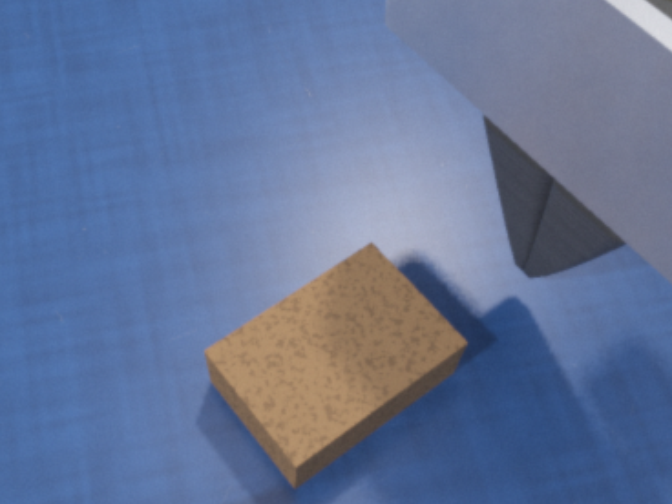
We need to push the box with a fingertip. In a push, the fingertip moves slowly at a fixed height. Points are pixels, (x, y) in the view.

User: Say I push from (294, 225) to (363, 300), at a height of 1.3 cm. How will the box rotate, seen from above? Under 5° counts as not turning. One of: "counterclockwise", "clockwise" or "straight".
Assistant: clockwise
